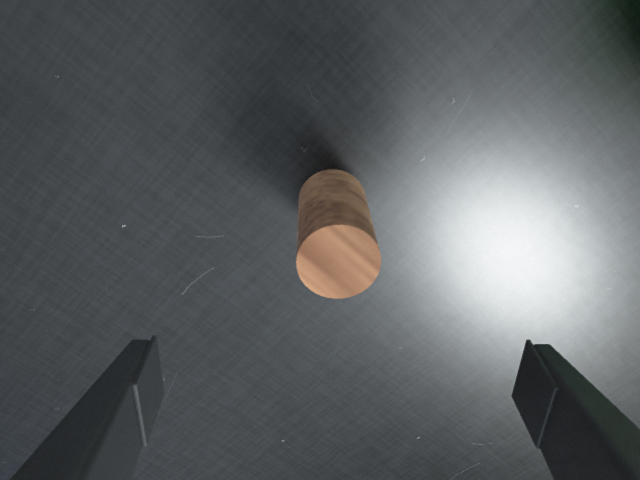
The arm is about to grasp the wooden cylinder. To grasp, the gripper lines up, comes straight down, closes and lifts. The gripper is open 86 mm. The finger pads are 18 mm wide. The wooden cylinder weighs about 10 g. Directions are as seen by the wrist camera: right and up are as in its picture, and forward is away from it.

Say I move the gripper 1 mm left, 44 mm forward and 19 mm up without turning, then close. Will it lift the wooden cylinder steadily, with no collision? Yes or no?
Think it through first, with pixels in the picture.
Open fingertips: (197, 272) and (463, 276)
Their height above the table: 19 mm
Way in: clear.
The fingers overlap it by 23 mm from their tips.
They meet a corner or a slope.
That's too steep for friction to hold.
Answer: No
